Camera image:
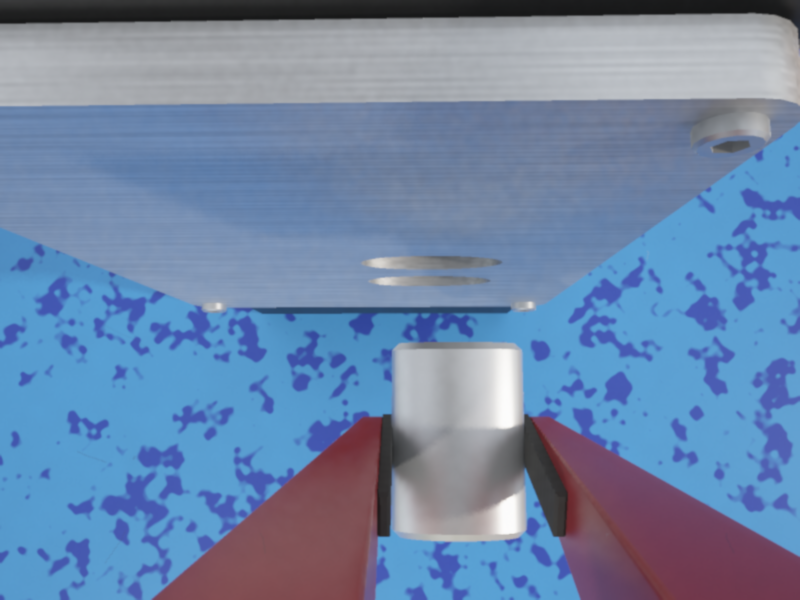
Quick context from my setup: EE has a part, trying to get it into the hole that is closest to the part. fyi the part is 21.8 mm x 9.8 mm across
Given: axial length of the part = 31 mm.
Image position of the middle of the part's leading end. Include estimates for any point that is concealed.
[456, 343]
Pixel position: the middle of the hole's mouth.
[431, 263]
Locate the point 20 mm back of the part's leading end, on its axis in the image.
[458, 465]
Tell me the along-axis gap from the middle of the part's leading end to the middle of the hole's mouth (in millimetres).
13.7
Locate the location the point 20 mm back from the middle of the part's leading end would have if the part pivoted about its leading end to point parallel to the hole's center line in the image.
[458, 465]
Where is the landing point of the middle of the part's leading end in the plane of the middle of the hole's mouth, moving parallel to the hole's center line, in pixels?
[456, 263]
